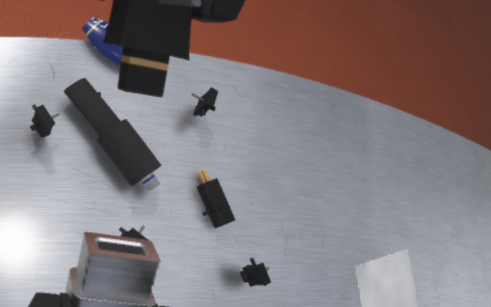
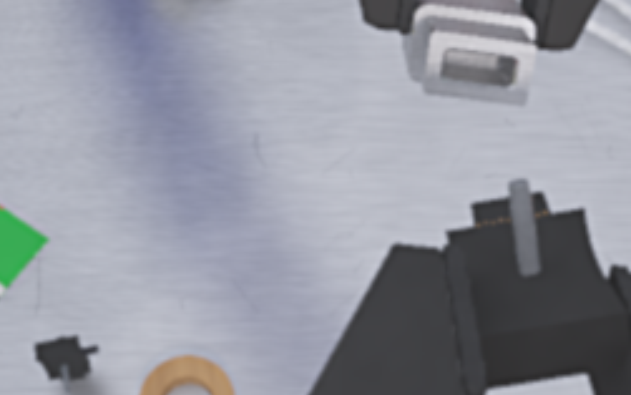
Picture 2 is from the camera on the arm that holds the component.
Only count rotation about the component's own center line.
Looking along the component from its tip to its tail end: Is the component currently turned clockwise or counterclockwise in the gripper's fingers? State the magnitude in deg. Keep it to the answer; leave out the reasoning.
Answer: 18.5 deg clockwise
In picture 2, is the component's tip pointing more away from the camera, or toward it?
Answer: Away
